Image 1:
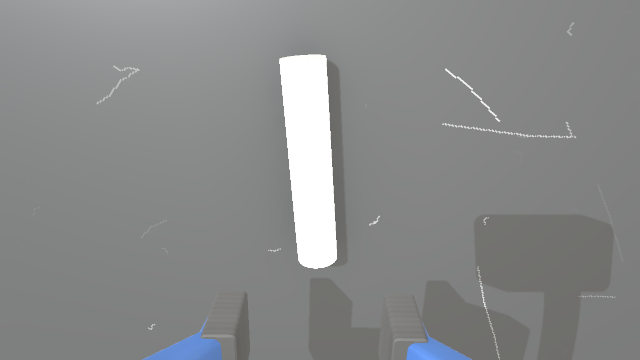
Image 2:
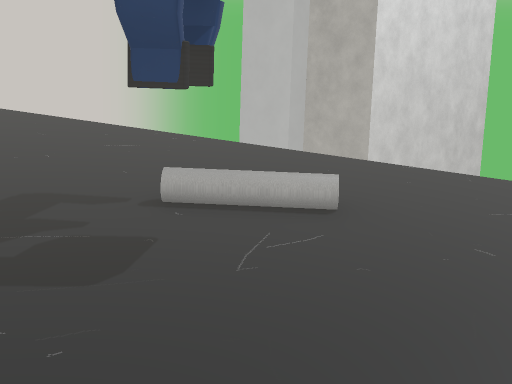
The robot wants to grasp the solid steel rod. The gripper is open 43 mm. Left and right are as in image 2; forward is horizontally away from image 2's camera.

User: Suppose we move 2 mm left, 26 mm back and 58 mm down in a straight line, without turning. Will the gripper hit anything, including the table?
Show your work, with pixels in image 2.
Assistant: Path of the gripper's tip: (174, 86) to (160, 219)
Height above the table: 55 mm to -3 mm
After 43 mm, a finger hits the solid steel rod at (199, 169).
Answer: Yes.
